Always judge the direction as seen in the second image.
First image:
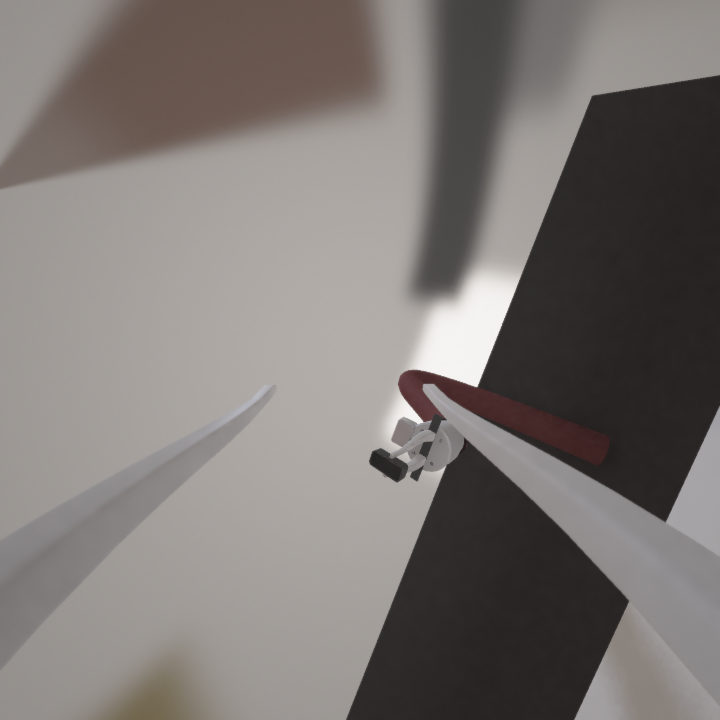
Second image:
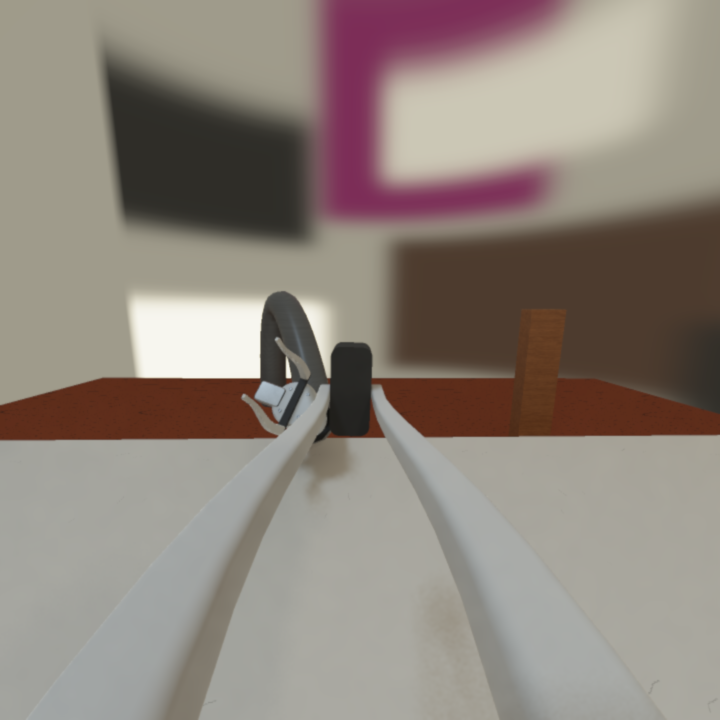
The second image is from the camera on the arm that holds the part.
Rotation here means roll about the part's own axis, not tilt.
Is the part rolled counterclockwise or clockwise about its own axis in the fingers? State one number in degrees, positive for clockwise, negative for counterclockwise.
2

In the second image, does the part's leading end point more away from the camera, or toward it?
away
